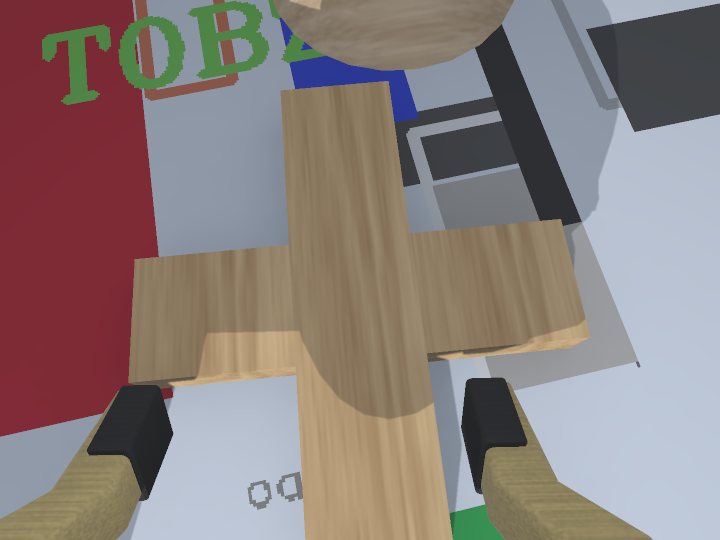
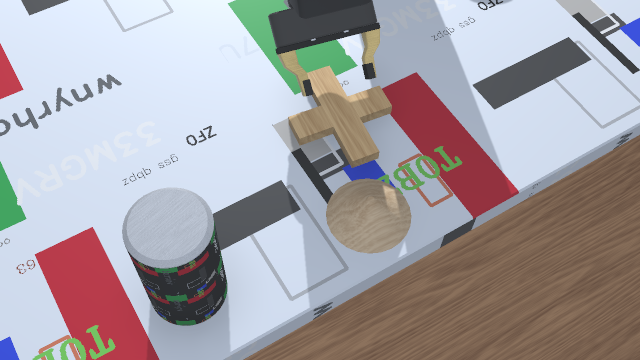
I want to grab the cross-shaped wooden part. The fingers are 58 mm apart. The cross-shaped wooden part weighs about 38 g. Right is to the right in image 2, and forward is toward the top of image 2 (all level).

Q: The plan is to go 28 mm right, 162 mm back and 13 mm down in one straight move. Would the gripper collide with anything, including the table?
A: Yes
